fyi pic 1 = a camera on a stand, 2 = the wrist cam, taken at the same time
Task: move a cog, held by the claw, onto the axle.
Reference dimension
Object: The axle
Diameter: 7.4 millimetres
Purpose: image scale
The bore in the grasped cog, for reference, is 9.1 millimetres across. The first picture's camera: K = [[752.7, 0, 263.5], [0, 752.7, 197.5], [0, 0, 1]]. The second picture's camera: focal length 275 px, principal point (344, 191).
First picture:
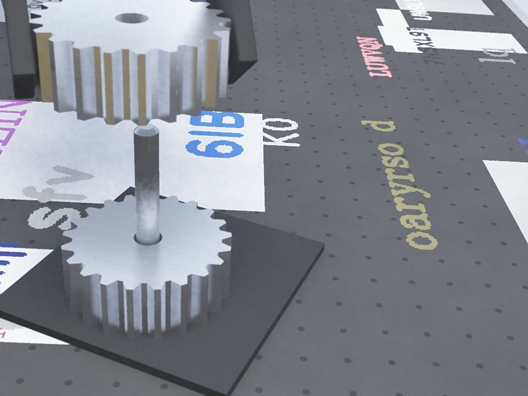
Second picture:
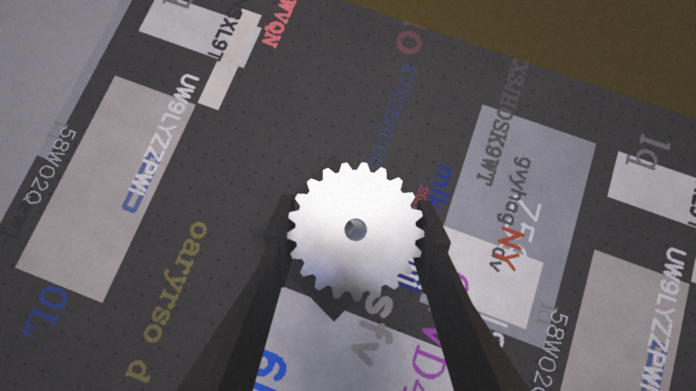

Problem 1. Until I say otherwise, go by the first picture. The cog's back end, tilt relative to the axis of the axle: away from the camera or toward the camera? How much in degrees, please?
0 degrees
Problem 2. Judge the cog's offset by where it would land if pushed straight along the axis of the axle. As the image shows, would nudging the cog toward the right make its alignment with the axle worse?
No
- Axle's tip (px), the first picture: (146, 126)
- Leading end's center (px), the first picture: (133, 84)
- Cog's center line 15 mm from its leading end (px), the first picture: (132, 32)
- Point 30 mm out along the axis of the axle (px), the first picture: (144, 26)
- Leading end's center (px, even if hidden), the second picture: (354, 229)
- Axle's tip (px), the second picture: (346, 227)
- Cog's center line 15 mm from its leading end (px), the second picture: (355, 229)
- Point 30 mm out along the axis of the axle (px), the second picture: (347, 226)
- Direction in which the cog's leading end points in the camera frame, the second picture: [0.00, 0.13, 0.99]
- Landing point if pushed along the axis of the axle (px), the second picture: (353, 229)
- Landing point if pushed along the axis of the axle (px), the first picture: (134, 125)
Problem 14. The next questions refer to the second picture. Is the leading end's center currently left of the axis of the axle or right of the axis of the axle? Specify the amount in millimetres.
Right, 3.3 mm
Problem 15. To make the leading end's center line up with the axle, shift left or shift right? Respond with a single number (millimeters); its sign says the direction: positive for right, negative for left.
-3.3
